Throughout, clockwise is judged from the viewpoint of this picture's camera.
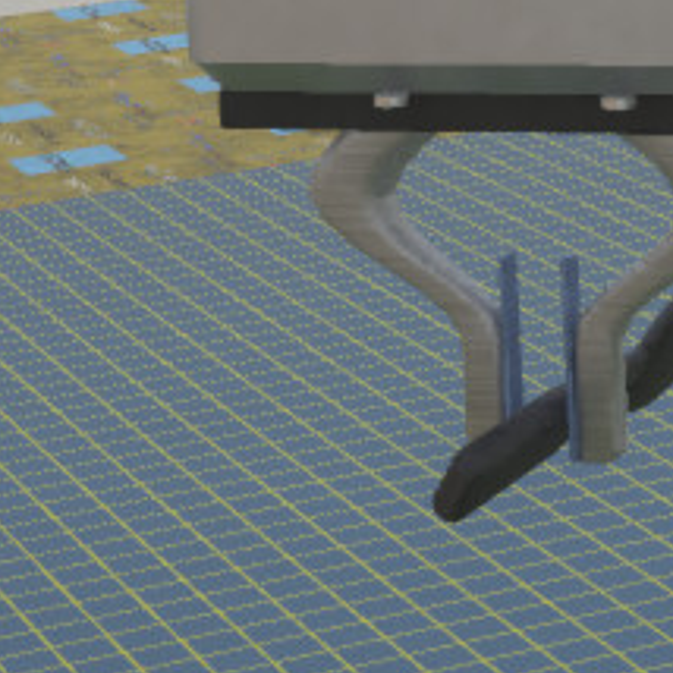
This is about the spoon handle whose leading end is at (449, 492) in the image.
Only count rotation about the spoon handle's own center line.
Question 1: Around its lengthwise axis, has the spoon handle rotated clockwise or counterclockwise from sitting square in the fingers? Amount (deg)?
31° clockwise
